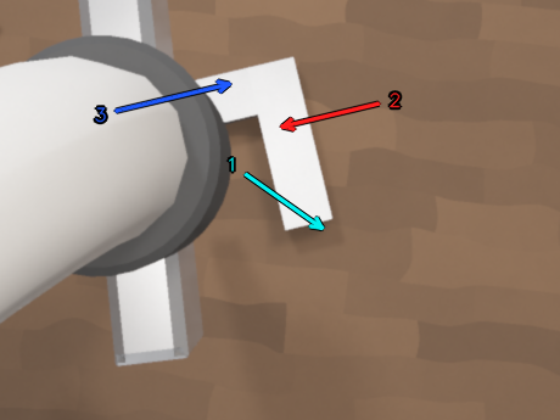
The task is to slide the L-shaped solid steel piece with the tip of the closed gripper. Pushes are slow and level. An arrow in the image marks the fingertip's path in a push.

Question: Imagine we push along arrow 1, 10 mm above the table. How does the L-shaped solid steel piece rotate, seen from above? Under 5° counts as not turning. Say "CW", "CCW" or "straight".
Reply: CCW
